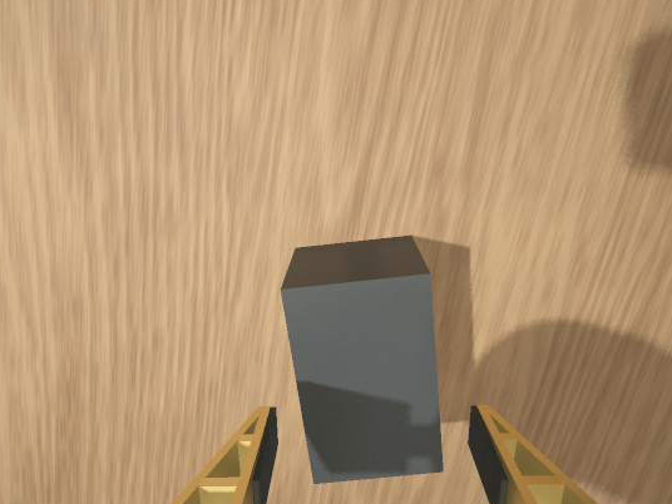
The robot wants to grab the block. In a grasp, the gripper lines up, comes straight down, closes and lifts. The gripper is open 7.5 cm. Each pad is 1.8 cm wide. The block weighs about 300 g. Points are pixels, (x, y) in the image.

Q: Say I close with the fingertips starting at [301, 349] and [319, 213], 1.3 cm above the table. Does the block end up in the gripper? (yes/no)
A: no
